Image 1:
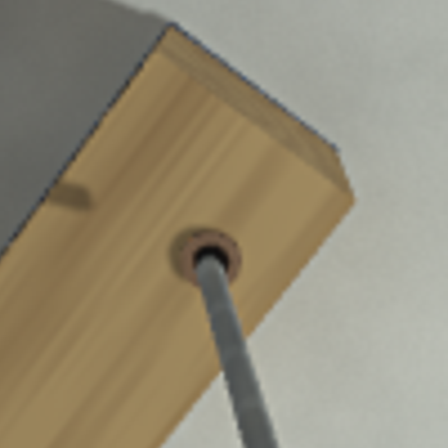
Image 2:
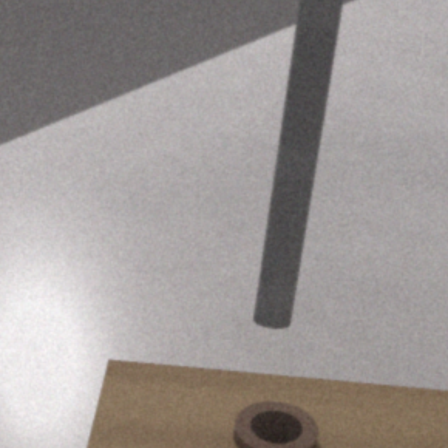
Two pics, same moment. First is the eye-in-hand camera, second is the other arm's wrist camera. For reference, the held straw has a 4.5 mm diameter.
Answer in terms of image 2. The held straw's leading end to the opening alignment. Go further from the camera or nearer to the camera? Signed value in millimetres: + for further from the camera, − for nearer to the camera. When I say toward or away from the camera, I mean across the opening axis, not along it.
2.0
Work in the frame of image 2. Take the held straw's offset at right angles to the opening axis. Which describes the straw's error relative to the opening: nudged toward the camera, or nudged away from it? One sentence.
It's nudged toward the camera.
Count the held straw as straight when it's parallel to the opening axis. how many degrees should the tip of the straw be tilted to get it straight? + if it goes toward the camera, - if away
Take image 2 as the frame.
-11°
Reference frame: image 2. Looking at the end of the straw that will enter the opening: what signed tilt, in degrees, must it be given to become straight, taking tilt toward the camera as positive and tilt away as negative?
-11°
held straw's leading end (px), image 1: (209, 270)
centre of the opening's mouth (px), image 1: (210, 262)
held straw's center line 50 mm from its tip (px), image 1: (252, 415)
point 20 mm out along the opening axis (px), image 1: (208, 292)
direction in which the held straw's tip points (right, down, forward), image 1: [-0.11, -0.39, 0.92]
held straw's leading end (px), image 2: (271, 321)
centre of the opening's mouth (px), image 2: (276, 426)
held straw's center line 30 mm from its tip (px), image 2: (312, 57)
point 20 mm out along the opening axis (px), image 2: (295, 296)
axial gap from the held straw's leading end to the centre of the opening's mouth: 17.3 mm
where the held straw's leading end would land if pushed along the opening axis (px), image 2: (257, 433)
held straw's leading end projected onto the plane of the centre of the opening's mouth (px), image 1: (211, 245)
